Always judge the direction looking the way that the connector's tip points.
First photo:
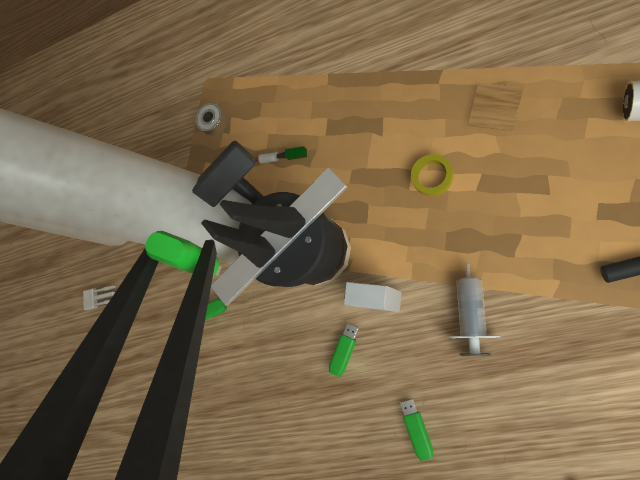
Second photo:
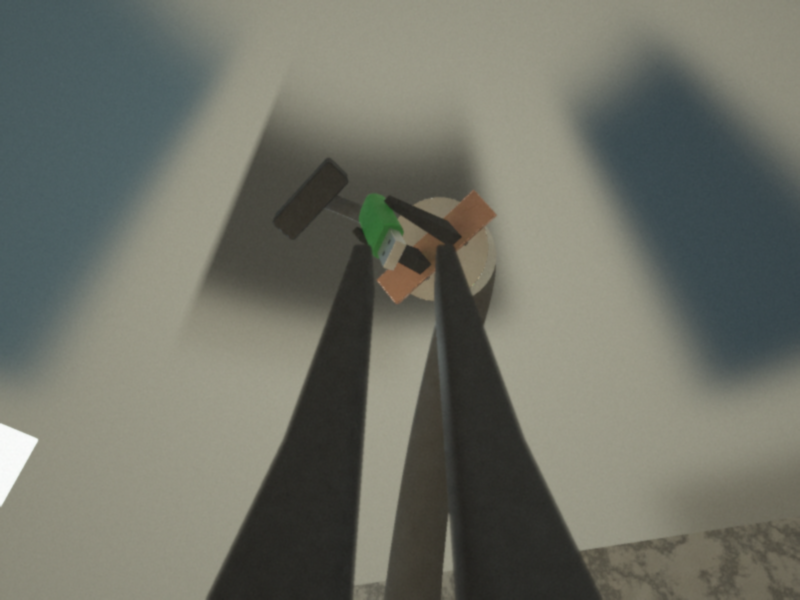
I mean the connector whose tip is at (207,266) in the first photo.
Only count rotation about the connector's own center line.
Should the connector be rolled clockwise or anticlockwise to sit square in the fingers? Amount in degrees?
Anticlockwise, 22 degrees

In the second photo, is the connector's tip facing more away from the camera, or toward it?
Toward
